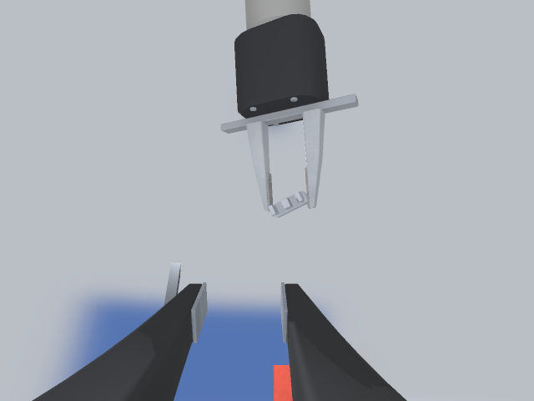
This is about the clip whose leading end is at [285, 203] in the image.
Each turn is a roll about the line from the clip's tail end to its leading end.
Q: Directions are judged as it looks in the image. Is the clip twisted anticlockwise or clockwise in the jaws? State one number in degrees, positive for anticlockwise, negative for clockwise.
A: 22
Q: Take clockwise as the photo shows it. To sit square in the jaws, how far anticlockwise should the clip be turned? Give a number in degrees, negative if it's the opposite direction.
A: -22
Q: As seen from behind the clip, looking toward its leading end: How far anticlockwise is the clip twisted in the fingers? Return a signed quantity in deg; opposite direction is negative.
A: -22
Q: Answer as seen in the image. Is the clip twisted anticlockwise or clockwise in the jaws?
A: anticlockwise
